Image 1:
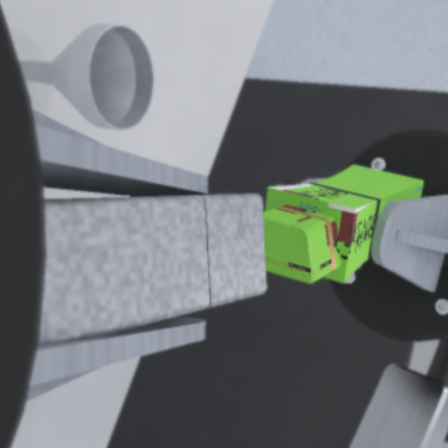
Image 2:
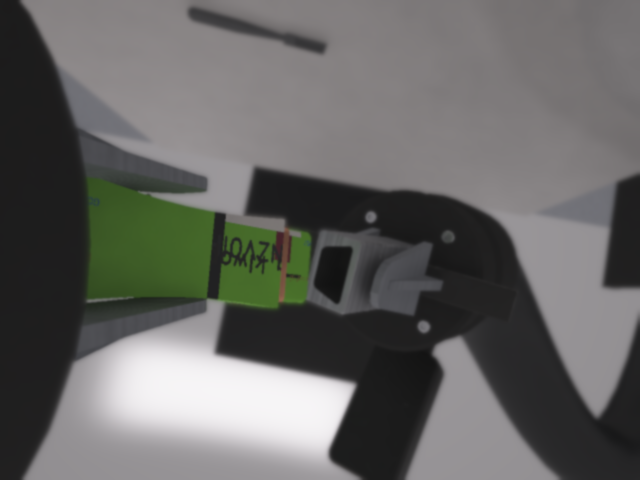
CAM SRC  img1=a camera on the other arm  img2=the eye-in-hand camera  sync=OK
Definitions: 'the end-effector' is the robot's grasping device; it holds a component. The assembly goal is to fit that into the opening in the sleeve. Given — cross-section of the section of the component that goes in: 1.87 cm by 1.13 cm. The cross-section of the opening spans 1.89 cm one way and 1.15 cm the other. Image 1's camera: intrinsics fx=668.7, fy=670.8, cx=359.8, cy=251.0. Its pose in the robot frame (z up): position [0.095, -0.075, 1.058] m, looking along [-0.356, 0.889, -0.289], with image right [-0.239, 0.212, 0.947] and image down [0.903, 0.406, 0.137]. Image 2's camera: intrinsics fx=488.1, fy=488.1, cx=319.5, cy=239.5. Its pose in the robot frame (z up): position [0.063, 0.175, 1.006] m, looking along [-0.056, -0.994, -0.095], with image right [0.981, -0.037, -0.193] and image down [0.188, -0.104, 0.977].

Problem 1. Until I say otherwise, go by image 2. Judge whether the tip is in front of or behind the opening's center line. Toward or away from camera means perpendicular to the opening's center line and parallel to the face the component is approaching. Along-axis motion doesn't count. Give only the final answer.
in front
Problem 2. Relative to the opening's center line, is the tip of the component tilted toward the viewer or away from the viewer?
toward
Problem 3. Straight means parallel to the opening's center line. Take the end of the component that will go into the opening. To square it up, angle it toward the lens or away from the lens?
Away from the lens
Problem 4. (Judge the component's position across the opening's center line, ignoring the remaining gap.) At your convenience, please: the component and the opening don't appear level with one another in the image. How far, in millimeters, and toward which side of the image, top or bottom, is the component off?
Toward the top, 1 mm
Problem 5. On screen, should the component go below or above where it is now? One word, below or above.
below
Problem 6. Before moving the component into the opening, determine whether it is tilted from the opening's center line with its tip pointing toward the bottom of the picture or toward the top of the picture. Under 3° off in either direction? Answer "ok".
down
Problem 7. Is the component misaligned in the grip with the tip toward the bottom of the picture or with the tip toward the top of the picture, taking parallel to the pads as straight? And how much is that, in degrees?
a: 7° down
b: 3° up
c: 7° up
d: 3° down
a
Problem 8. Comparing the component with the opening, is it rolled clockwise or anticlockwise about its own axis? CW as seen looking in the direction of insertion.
anticlockwise
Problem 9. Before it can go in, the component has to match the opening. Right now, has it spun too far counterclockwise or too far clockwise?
counterclockwise
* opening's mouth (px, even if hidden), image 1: [207, 243]
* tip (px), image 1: [275, 247]
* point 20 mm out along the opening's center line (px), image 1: [272, 235]
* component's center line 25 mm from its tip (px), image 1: [327, 225]
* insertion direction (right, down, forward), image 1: [-0.43, 0.09, -0.90]
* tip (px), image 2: [294, 267]
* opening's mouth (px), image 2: [331, 271]
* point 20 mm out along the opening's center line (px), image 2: [293, 271]
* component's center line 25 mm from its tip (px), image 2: [221, 258]
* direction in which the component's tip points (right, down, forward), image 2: [0.64, 0.13, 0.76]
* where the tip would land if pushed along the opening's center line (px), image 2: [340, 267]
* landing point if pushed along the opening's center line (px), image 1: [198, 259]
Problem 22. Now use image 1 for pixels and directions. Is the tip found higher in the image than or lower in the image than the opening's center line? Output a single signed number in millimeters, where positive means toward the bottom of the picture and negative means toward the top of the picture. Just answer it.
2
